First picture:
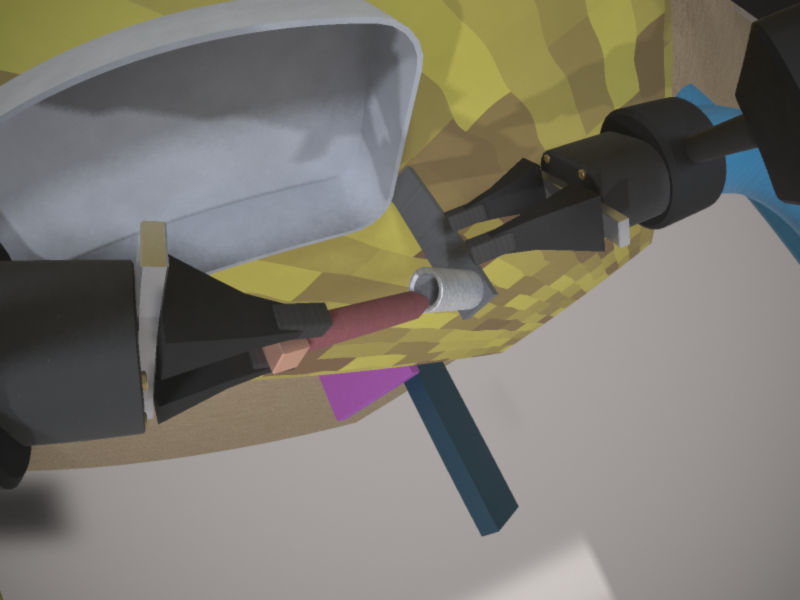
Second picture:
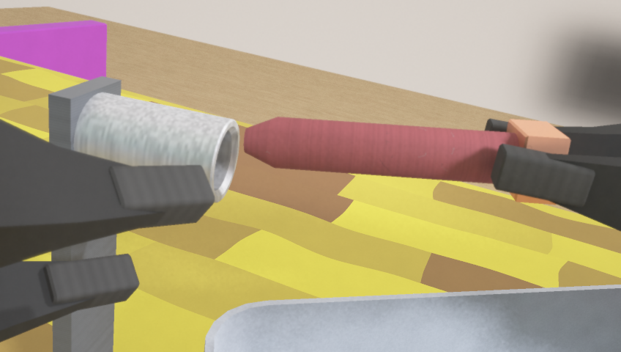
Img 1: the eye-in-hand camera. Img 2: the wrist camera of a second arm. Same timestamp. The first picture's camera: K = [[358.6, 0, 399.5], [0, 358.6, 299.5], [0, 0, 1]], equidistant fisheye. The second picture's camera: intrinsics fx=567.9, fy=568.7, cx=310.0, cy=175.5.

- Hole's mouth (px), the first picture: x=424, y=289
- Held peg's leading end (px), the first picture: x=424, y=302
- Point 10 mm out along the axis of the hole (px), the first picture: x=410, y=290
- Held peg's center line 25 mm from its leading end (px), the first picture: x=385, y=312
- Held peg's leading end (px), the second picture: x=245, y=140
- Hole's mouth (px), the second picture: x=226, y=161
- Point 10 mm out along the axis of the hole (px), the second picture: x=261, y=169
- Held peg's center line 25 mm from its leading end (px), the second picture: x=339, y=146
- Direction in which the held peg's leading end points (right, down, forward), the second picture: [-1.00, -0.07, 0.05]
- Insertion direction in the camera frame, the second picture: [-0.97, -0.21, 0.12]
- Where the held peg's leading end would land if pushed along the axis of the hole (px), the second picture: x=229, y=136
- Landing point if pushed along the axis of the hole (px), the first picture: x=430, y=301
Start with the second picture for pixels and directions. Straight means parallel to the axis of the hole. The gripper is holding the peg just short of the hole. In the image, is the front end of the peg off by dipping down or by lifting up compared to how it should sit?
down
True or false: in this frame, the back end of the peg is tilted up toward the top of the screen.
True
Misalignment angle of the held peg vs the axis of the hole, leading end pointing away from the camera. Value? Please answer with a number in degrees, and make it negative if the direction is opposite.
-4
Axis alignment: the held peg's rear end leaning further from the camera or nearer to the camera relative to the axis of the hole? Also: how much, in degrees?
4° further
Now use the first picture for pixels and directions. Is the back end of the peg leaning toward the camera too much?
No
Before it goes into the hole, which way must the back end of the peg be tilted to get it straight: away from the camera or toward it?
The back end must be tilted 2° toward the camera.
